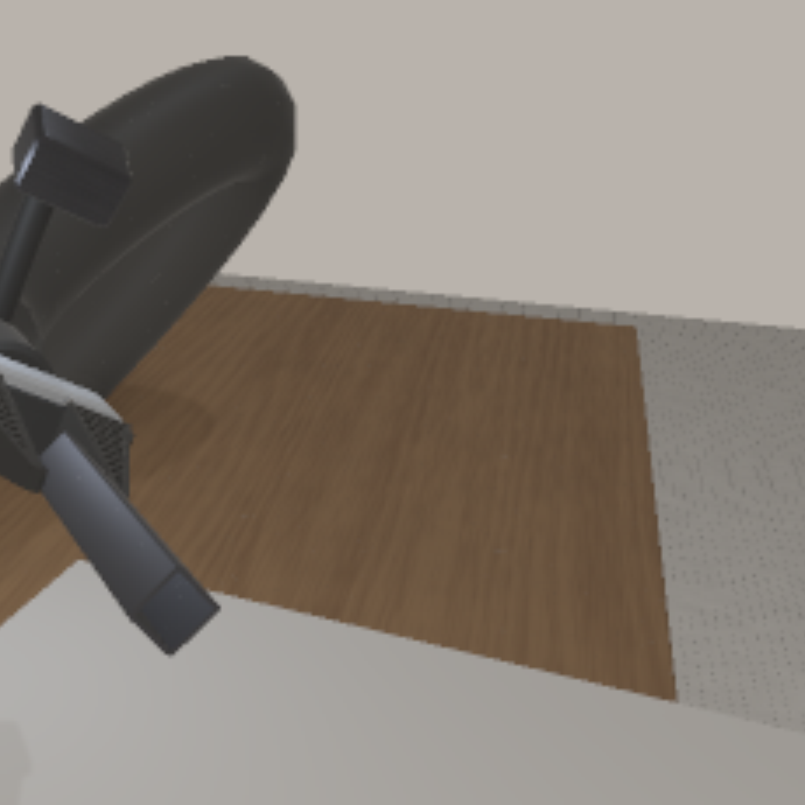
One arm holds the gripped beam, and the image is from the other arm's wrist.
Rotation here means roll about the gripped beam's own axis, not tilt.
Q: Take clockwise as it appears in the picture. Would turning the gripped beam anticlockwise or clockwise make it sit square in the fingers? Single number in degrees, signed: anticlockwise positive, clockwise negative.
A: 25
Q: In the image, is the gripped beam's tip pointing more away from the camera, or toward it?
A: toward
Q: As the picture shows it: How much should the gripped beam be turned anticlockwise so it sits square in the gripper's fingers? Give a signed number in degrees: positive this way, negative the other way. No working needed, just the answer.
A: 25
